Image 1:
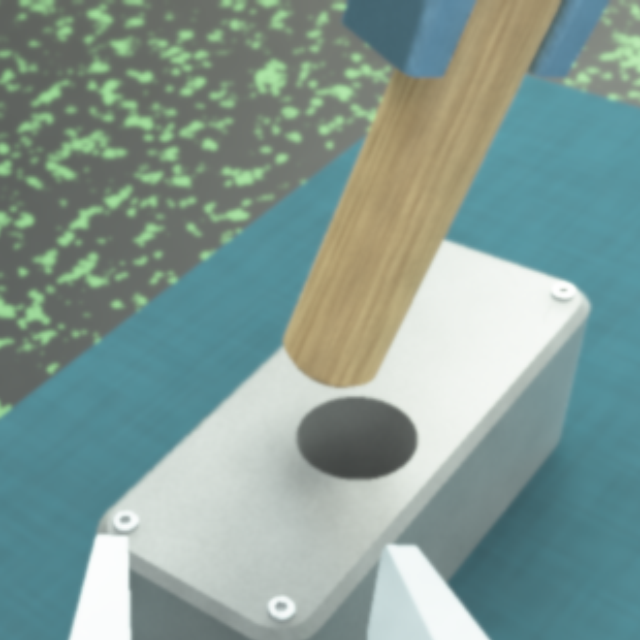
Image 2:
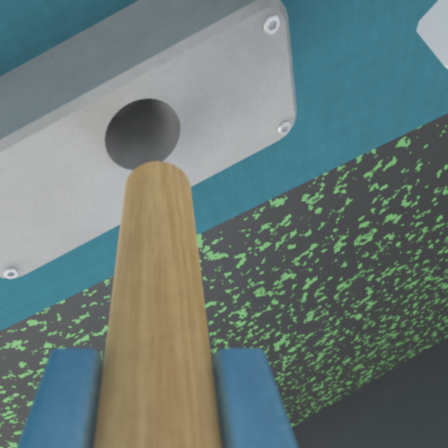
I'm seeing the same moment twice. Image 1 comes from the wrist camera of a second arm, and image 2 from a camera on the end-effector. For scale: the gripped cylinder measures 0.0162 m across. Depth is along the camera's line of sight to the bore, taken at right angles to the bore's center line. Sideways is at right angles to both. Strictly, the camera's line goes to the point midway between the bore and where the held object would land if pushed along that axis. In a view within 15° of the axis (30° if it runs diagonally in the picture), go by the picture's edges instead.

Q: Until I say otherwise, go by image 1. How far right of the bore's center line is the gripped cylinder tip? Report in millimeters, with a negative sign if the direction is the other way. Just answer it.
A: -5.4
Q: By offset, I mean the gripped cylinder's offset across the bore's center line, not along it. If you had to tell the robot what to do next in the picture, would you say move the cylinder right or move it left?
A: I'd say move it right.
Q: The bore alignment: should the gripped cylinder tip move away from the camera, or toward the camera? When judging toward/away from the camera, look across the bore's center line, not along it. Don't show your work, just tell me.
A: Toward
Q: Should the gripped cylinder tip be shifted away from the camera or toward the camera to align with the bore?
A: Toward
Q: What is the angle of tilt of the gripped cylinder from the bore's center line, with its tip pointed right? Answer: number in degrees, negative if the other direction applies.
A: -19
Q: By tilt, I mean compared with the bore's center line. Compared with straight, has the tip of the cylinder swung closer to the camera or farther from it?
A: closer
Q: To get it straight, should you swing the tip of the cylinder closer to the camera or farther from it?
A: farther
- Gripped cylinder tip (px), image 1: [326, 364]
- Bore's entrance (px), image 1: [356, 437]
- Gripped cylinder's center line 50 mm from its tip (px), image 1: [457, 74]
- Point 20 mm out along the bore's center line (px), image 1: [362, 343]
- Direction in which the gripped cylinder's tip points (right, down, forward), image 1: [-0.24, 0.70, 0.67]
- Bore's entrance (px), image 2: [143, 136]
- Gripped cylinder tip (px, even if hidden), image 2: [157, 186]
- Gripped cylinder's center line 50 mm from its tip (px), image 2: [157, 357]
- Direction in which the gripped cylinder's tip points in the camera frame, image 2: [0.00, -0.63, 0.78]
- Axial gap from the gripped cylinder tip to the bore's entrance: 10.1 mm
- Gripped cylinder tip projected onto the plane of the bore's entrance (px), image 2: [145, 164]
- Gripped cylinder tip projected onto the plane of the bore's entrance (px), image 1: [325, 409]
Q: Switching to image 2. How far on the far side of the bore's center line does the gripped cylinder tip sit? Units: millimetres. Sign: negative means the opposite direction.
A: 7.7
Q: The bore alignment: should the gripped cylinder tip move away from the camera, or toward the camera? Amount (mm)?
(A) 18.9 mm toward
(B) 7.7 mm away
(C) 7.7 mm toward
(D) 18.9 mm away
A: C
